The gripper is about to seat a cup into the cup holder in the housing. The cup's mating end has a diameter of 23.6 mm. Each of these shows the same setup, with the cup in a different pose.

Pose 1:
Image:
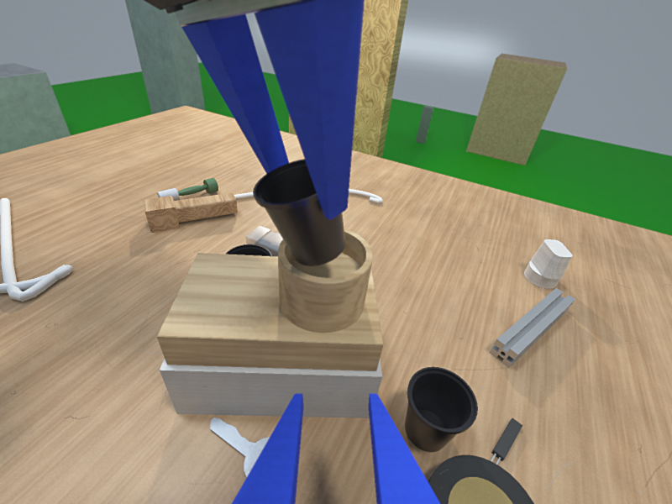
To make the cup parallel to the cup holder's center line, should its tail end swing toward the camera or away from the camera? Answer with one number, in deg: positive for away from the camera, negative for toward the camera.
2
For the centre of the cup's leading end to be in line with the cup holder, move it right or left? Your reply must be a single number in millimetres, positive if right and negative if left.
3

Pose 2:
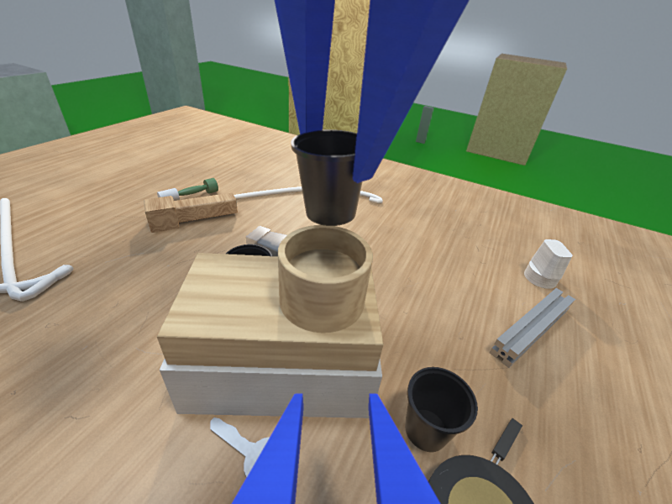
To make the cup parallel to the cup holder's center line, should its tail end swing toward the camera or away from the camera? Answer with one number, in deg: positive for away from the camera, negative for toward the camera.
-2
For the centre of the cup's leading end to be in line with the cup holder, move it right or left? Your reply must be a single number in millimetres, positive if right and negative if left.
-1

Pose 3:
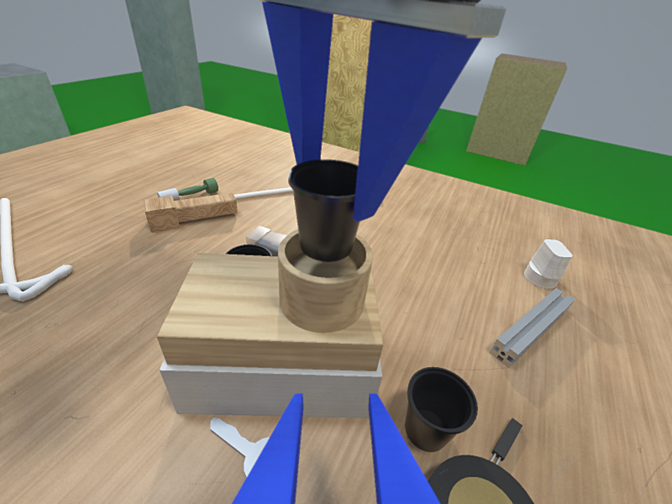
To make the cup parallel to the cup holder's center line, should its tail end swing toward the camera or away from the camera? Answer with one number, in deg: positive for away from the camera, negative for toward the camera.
0
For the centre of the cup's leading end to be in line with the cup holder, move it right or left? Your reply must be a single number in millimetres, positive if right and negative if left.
0
